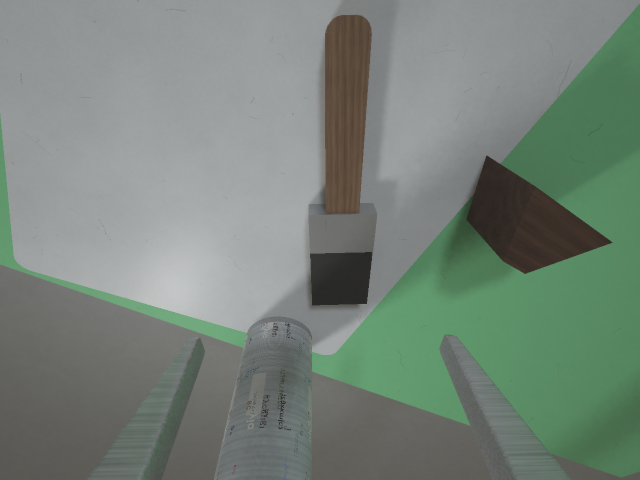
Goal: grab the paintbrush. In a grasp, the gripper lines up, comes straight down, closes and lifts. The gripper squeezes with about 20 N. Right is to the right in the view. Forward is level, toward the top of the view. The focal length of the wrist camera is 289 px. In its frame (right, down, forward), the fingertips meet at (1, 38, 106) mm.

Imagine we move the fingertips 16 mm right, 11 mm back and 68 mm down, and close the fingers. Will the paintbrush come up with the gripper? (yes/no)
no
